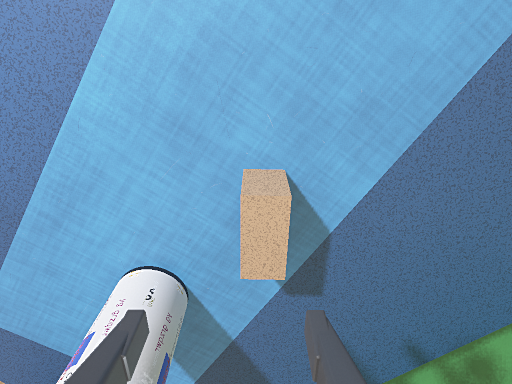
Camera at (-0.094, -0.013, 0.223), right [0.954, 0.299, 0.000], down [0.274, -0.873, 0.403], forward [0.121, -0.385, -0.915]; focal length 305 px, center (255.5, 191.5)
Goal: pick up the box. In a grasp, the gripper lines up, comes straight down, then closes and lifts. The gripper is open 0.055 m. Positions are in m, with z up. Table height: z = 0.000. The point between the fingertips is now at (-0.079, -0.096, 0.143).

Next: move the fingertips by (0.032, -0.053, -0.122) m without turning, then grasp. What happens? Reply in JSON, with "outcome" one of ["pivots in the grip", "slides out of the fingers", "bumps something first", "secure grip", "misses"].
{"outcome": "secure grip"}

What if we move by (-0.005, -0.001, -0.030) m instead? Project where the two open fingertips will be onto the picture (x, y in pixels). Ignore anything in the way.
(158, 266) and (283, 266)

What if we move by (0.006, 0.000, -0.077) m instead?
(200, 219) and (294, 219)

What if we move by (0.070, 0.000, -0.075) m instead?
(304, 248) and (395, 248)

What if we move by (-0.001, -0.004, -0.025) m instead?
(163, 281) and (291, 281)

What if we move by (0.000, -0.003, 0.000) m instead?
(146, 327) and (301, 328)

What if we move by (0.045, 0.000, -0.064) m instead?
(265, 248) and (363, 248)

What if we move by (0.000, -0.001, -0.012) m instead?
(157, 298) and (298, 298)
